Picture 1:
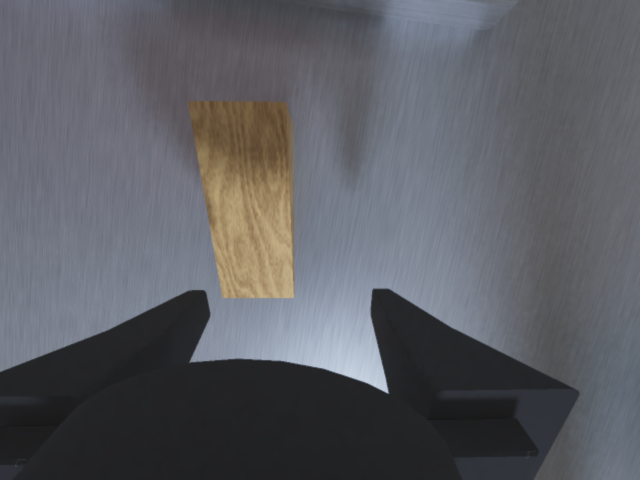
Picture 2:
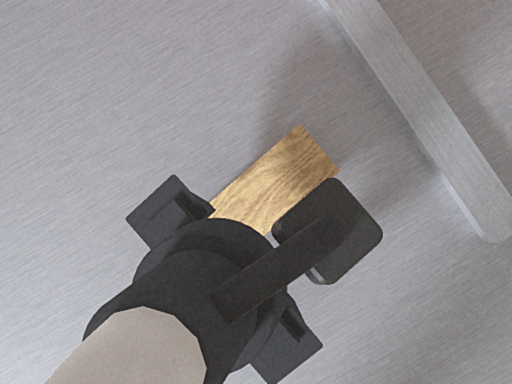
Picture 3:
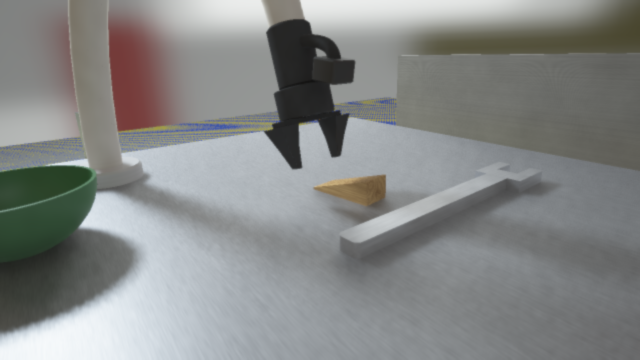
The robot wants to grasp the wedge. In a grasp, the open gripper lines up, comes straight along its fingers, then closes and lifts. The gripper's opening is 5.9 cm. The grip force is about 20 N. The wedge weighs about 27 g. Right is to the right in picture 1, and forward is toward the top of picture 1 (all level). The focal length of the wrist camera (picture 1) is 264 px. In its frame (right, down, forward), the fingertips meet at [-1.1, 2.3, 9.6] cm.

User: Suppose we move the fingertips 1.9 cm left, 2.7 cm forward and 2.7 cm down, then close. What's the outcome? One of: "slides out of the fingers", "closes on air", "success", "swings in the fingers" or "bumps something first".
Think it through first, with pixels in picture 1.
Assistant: Open fingertips: [187, 222] and [319, 221]
Their height above the table: 1.0 cm
Way in: clear.
The fingers overlap it by 0.5 cm from their tips.
Width at the pads: 3.4 cm
Once gripped, the pads press on it head-on.
Weight: about 27 g
Center of mass: [251, 189]
The pads can hold that.
Answer: success

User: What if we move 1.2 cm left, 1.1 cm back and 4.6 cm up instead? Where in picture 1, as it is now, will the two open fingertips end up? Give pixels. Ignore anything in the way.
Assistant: [51, 444] and [355, 439]

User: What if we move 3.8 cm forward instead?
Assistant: [202, 197] and [374, 196]

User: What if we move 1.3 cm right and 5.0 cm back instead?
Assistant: [248, 426] and [400, 424]

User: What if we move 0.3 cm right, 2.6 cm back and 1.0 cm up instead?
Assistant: [208, 389] and [383, 387]

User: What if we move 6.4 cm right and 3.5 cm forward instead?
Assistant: [387, 205] and [556, 204]

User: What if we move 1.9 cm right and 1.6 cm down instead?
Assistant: [269, 289] and [408, 287]
